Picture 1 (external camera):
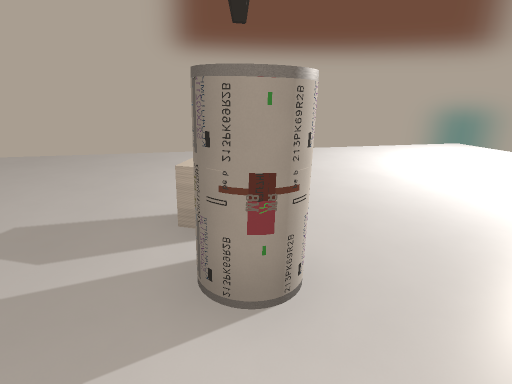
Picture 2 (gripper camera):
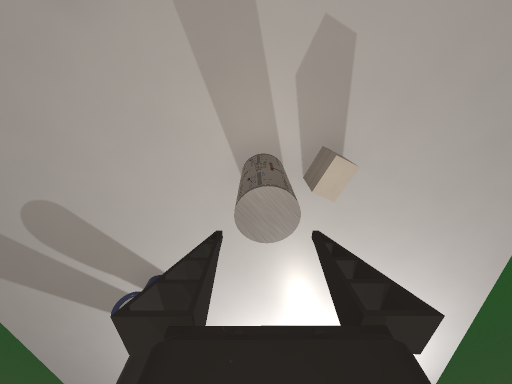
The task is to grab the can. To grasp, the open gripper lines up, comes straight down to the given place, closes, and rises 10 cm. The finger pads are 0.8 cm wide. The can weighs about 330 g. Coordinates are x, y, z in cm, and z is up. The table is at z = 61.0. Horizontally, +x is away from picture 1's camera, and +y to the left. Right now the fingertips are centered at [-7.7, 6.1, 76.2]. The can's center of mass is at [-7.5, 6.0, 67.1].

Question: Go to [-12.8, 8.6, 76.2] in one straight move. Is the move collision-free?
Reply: Yes.
